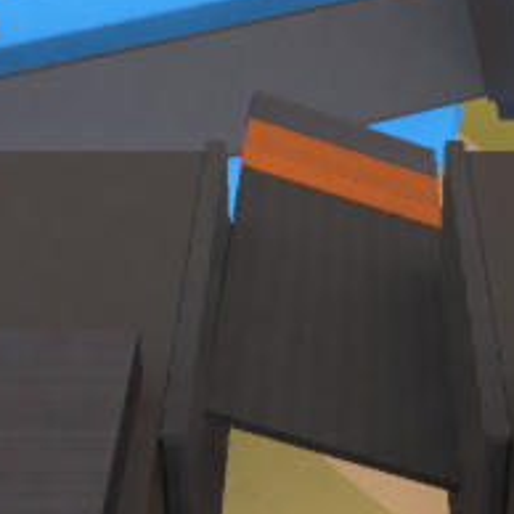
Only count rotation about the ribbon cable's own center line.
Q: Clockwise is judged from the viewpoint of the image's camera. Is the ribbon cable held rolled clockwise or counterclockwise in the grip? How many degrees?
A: Clockwise, 20°

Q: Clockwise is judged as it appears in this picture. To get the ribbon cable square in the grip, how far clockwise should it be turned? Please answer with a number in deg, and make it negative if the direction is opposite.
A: -20

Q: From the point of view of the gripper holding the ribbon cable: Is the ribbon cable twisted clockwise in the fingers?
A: Yes

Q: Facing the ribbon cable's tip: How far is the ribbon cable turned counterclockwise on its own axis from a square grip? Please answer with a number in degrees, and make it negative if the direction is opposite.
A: 20
